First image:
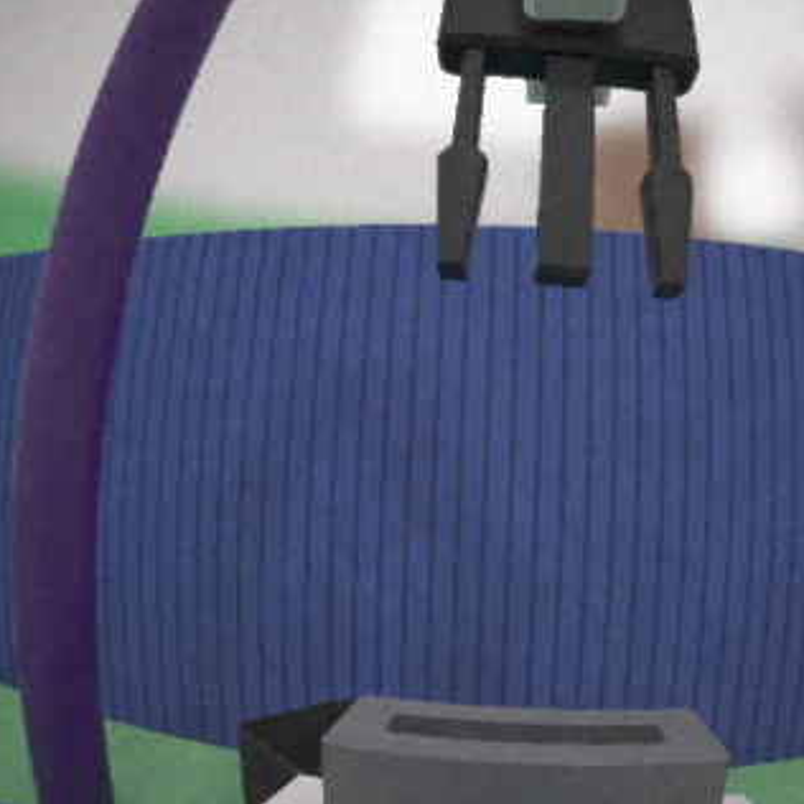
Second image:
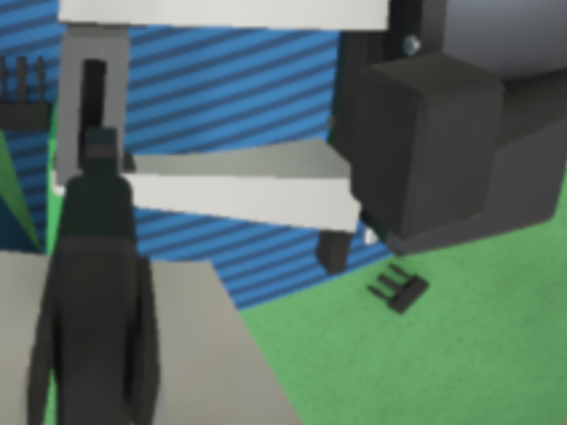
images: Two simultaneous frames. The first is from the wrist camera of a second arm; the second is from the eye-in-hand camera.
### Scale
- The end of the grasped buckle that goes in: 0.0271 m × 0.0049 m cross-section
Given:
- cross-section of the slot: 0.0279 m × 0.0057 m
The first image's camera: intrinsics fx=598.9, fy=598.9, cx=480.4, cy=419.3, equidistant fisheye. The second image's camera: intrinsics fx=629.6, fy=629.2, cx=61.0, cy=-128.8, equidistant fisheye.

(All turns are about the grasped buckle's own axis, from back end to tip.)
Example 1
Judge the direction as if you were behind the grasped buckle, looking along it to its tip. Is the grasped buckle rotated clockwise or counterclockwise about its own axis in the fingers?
counterclockwise
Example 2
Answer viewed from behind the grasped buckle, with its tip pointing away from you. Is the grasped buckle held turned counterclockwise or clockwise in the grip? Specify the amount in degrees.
3 degrees counterclockwise
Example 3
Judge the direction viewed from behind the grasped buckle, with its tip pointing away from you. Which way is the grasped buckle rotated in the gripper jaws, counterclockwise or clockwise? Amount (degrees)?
3 degrees counterclockwise
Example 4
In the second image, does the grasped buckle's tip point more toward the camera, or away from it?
away
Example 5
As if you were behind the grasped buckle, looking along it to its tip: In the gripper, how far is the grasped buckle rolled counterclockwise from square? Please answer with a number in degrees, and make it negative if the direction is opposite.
3
